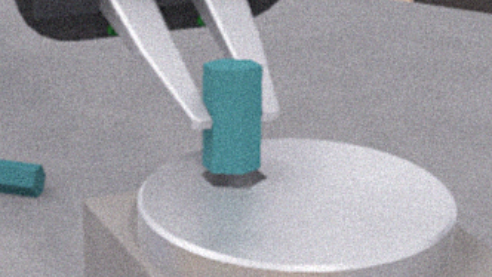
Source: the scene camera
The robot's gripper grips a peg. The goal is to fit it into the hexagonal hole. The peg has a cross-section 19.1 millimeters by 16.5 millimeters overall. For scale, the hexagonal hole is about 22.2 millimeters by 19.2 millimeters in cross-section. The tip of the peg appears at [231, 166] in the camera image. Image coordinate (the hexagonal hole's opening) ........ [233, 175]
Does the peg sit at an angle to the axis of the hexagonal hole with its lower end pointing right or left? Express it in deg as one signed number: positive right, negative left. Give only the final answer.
+0.9
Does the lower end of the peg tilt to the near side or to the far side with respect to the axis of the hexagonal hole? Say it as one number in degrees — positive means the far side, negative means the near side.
-6.2
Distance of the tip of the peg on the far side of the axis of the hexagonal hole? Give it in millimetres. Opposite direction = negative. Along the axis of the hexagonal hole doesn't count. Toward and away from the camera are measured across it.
+2
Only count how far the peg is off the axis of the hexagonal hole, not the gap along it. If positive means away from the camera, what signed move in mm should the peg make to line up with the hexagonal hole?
-2 mm
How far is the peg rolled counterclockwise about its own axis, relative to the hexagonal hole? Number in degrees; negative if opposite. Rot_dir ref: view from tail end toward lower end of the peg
-4.5
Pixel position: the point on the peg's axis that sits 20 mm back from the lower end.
[232, 105]
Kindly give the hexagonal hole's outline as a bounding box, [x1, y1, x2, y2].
[201, 163, 266, 188]
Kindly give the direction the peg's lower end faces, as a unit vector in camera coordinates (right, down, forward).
[0.02, 0.91, 0.41]
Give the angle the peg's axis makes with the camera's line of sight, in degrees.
73.5
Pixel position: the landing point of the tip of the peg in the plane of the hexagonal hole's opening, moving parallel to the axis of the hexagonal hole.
[231, 172]
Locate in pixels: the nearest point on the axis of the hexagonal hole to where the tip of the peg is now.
[233, 169]
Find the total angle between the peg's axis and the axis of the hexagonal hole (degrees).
6.2
